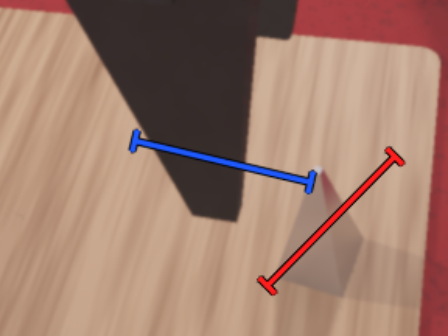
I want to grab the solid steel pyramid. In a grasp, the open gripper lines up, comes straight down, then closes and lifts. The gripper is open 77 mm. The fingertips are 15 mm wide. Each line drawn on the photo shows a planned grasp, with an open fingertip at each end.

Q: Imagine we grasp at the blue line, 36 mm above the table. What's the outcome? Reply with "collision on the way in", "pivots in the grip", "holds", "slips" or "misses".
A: collision on the way in
